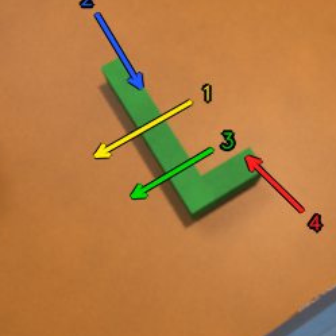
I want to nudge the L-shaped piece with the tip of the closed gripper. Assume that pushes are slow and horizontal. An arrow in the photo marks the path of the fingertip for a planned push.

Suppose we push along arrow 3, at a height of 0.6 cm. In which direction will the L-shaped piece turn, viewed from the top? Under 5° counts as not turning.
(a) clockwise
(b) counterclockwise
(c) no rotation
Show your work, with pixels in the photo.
The push goes from (211, 150) to (133, 196).
In the photo, it goes mostly left.
The center of mass is at (174, 145).
The push's line passes below the center of mass.
Pushing left, below the center of mass, turns it clockwise.
Answer: a
